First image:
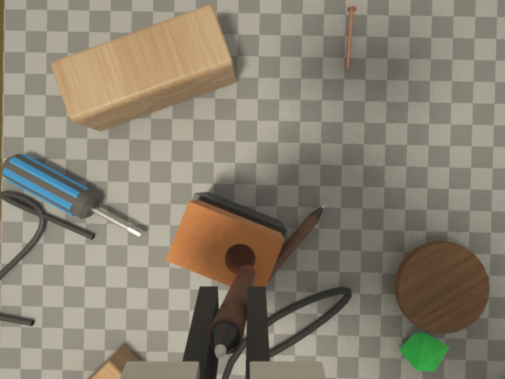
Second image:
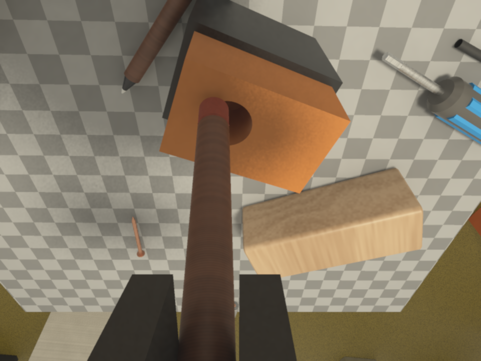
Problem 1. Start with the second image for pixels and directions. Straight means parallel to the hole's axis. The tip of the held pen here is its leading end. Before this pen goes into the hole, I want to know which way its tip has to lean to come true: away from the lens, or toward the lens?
Away from the lens

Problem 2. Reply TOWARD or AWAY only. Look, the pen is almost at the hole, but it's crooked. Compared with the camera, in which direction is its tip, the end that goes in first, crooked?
TOWARD

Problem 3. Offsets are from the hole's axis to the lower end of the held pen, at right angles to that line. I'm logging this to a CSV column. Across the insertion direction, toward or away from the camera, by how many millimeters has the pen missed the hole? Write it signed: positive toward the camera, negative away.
6

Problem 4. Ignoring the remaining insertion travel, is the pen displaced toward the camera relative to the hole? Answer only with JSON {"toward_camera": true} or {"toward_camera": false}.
{"toward_camera": true}

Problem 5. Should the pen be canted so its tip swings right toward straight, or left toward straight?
Right

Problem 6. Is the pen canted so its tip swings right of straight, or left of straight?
Left

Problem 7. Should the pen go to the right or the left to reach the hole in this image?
The right

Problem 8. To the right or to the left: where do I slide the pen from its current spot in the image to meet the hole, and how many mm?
To the right, 4 mm

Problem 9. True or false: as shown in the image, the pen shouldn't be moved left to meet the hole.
True
